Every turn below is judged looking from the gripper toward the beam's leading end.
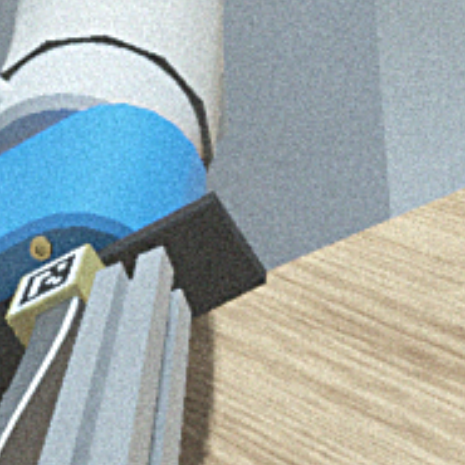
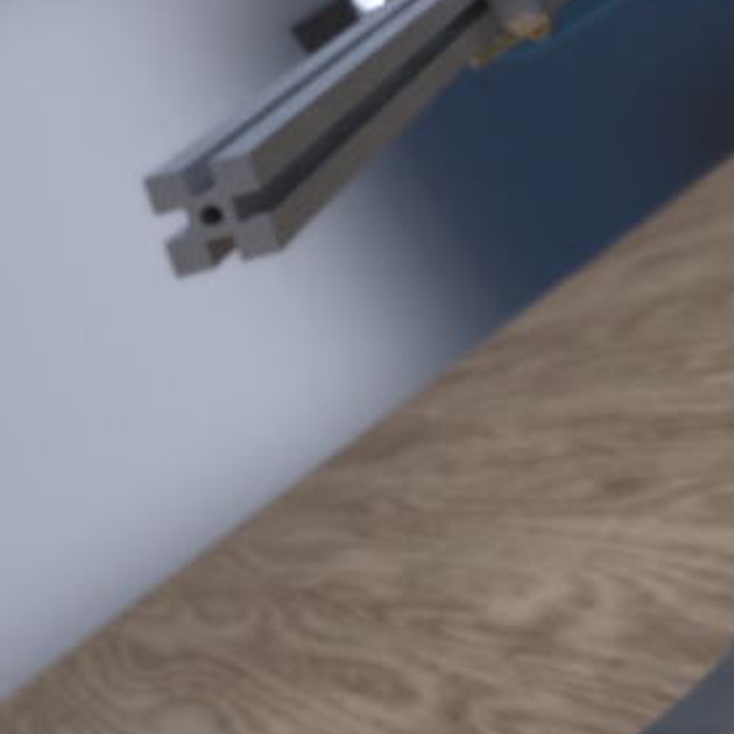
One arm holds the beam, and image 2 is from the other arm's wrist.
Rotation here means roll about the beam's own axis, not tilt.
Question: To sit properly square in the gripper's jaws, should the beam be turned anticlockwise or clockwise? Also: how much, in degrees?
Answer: 18° clockwise

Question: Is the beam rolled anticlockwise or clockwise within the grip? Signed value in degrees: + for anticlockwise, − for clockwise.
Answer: 18
